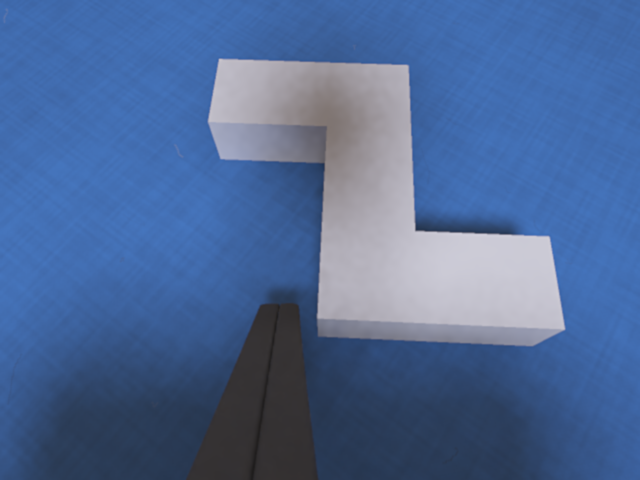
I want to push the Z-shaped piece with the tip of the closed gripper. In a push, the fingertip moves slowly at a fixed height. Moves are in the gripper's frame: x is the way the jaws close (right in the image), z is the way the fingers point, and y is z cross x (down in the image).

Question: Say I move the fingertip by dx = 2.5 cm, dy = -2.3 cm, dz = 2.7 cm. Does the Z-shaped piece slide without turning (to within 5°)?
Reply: No

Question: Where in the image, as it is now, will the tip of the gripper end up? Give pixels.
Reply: [371, 186]
